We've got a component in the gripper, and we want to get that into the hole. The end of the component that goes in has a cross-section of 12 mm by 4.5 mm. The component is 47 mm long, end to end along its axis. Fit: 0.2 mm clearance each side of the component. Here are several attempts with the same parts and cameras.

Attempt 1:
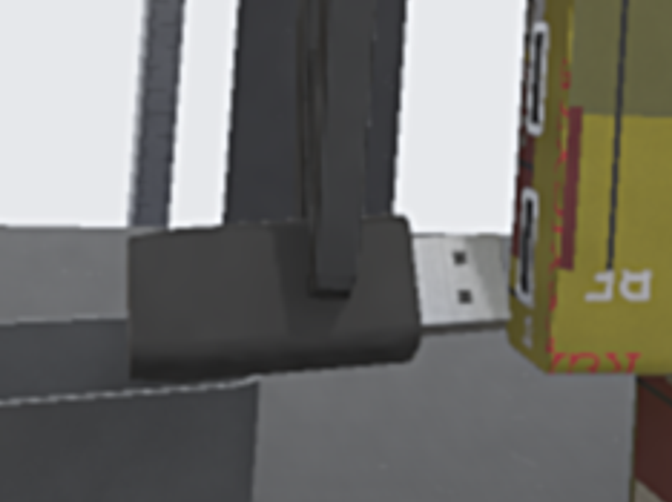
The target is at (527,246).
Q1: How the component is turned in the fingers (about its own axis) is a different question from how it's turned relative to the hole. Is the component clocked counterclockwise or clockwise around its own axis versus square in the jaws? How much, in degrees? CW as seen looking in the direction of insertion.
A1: 8 degrees counterclockwise

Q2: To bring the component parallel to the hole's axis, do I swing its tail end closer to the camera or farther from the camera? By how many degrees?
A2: 1 degree closer

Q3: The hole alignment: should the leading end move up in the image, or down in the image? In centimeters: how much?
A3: 0.45 cm up

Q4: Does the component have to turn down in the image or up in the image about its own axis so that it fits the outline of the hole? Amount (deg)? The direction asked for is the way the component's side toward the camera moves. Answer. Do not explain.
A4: 31 degrees down
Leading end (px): (502,280)
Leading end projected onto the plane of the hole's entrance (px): (525,280)

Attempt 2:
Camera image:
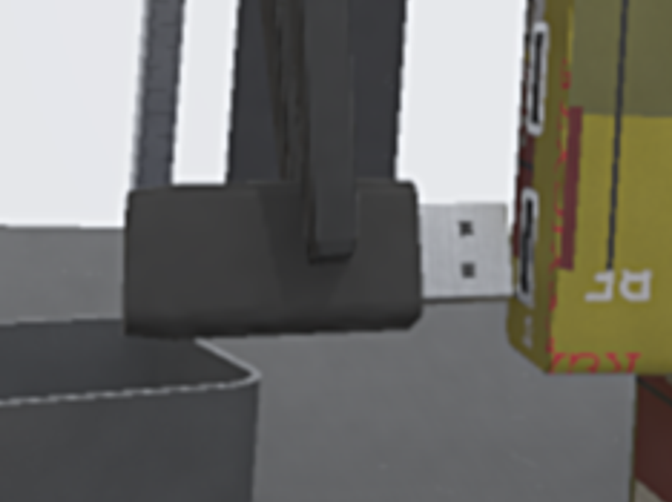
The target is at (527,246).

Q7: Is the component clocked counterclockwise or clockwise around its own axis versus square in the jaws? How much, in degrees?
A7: 0 degrees

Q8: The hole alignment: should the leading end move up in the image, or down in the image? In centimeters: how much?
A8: 0.08 cm up

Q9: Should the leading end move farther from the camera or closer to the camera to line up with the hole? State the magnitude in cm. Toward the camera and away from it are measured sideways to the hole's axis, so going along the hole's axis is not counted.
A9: 0.52 cm farther

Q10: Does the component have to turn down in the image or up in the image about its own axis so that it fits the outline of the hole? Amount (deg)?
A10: 21 degrees down
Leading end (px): (506,251)
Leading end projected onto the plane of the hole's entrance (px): (538,252)

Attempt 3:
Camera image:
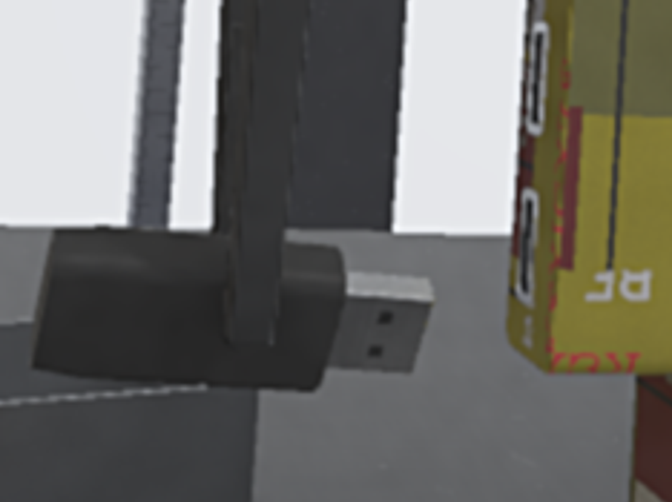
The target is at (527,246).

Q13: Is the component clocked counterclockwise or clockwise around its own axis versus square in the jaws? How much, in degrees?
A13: 27 degrees clockwise

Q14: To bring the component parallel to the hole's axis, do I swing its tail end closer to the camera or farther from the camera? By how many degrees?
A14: 4 degrees farther

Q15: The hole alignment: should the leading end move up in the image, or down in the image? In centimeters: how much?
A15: 1.03 cm up

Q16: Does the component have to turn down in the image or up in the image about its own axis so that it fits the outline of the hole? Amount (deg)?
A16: 27 degrees up
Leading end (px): (421,326)
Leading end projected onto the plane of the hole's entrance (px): (522,326)

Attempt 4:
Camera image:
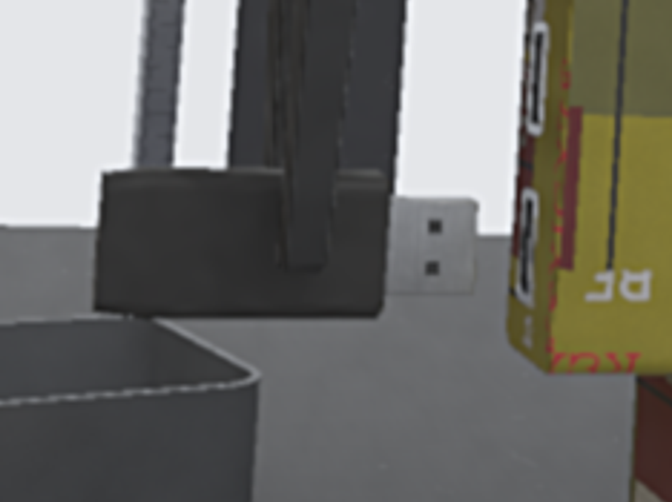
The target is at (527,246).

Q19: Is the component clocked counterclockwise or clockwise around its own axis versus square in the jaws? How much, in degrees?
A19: 0 degrees

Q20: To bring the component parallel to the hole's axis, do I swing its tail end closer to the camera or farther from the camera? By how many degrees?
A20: 0 degrees

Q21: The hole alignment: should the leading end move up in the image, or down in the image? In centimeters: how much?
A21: 0.00 cm

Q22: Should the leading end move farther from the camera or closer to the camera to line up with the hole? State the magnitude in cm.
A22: 0.00 cm

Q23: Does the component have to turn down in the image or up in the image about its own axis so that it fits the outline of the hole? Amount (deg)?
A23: 0 degrees
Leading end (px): (473,245)
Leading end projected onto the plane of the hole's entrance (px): (527,246)

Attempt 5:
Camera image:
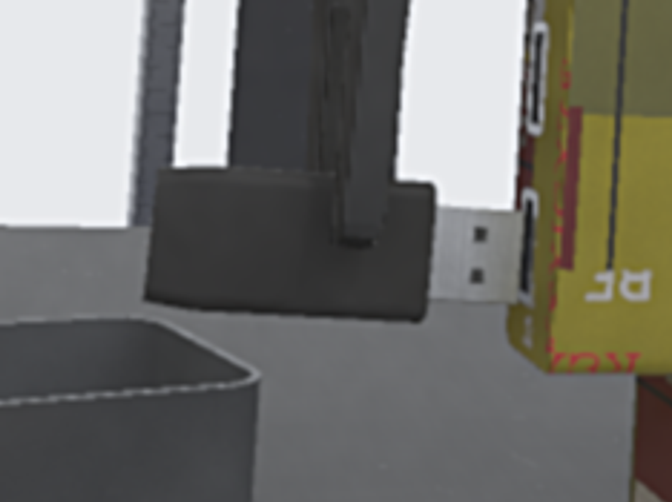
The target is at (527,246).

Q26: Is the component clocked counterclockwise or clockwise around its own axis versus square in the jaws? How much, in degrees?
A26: 17 degrees clockwise

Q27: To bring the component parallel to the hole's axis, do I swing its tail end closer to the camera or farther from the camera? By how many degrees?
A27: 4 degrees closer

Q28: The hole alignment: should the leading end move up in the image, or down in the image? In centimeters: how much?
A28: 0.15 cm up

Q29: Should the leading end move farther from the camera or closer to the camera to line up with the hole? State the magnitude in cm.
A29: 0.07 cm closer

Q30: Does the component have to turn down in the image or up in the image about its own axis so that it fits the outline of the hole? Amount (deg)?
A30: 6 degrees down
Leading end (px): (518,257)
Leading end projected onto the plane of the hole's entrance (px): (525,257)

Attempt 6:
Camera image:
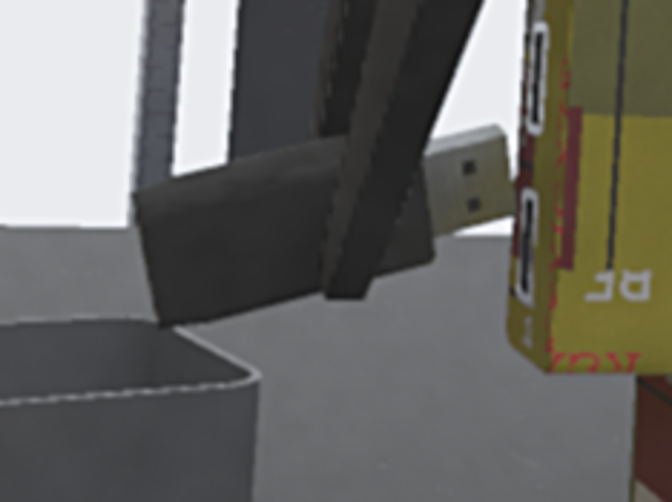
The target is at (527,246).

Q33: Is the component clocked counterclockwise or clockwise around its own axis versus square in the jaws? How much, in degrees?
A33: 24 degrees counterclockwise

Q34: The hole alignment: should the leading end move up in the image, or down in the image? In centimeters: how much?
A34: 0.99 cm down

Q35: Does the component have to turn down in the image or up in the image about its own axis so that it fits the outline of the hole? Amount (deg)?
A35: 15 degrees up
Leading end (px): (508,169)
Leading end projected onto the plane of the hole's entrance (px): (530,169)

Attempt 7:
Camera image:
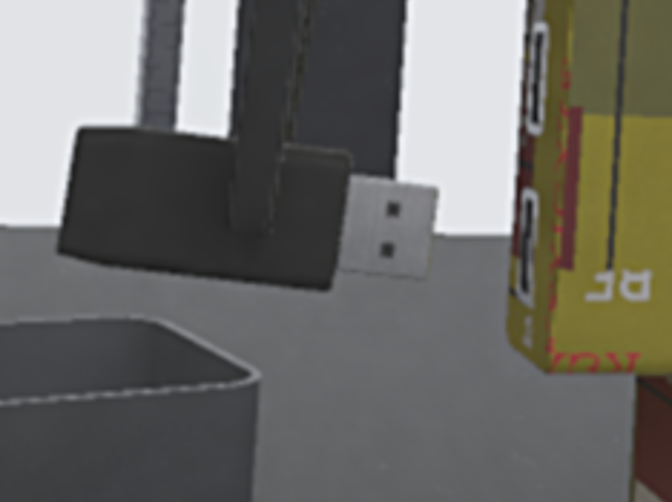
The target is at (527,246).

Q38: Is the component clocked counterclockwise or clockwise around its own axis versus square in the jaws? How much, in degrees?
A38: 0 degrees

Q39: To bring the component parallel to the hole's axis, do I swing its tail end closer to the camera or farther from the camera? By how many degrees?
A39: 11 degrees closer

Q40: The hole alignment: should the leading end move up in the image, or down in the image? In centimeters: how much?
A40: 0.15 cm down

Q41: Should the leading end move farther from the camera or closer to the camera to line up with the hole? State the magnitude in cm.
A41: 0.53 cm closer

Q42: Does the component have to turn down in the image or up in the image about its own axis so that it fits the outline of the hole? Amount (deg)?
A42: 1 degree down
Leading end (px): (433,233)
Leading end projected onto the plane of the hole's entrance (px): (517,234)

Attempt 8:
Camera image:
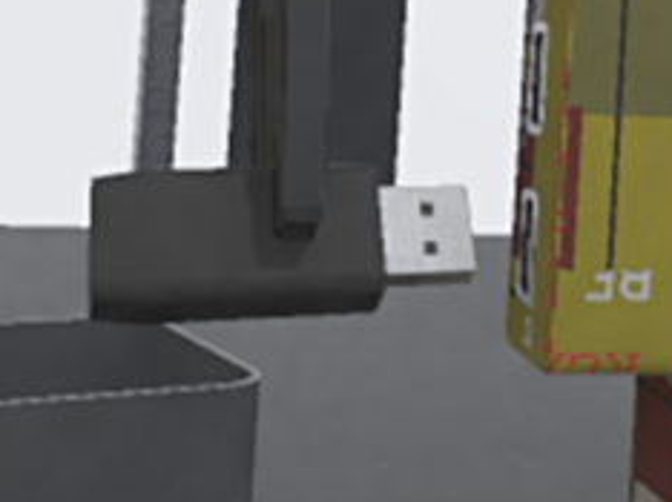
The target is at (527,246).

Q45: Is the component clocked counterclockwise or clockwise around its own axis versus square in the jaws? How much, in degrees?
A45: 1 degree counterclockwise

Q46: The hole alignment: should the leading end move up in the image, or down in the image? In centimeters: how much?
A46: 0.15 cm down

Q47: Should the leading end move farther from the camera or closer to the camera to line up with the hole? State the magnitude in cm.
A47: 0.11 cm farther

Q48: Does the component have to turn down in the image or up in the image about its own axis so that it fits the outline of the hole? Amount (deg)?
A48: 32 degrees down
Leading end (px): (468,233)
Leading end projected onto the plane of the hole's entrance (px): (529,234)
